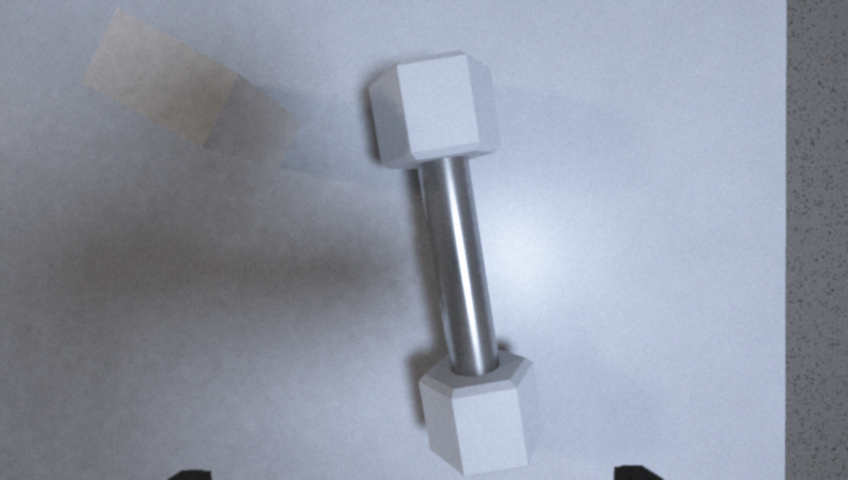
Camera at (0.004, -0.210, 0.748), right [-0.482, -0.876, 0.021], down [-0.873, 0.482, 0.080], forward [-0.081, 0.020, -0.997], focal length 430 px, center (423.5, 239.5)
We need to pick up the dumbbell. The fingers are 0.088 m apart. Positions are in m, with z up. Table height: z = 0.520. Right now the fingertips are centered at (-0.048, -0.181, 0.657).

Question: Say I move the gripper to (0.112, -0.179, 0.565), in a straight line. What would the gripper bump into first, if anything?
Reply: The tall plastic block

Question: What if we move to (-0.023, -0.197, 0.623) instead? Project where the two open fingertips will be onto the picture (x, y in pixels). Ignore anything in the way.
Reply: (270, 305) and (570, 305)

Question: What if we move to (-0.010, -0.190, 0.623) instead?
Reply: (226, 279) and (528, 279)

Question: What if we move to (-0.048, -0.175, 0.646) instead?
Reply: (213, 460) and (570, 457)

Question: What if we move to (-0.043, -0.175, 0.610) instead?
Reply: (256, 382) and (522, 381)

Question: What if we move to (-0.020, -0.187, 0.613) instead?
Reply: (250, 306) and (527, 306)

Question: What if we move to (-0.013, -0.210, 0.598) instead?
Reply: (311, 248) and (562, 248)
